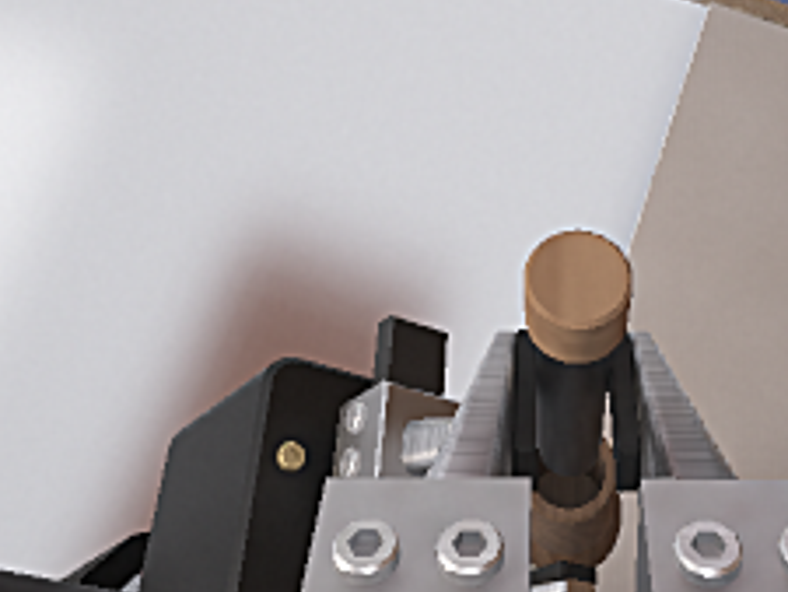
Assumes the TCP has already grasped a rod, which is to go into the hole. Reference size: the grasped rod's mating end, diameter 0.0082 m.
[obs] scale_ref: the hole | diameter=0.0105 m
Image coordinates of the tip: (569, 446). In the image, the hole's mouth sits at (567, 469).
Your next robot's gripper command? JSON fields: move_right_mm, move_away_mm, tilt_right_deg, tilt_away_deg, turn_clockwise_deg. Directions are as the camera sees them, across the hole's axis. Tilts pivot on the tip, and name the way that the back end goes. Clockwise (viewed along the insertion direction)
{"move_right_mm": -0.1, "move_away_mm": -0.4, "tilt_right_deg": 0, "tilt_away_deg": 0, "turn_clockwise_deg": 0}
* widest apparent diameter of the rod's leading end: 54 px
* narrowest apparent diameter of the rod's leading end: 52 px
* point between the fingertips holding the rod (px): (572, 348)
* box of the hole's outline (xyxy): [529, 432, 605, 508]
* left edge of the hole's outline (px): (529, 466)
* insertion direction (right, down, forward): [0.02, 0.61, 0.79]
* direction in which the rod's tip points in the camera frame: [0.02, 0.61, 0.79]
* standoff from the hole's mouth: 7.9 mm
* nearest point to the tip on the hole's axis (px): (568, 449)
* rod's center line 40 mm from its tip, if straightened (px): (576, 312)
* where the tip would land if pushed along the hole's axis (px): (568, 466)
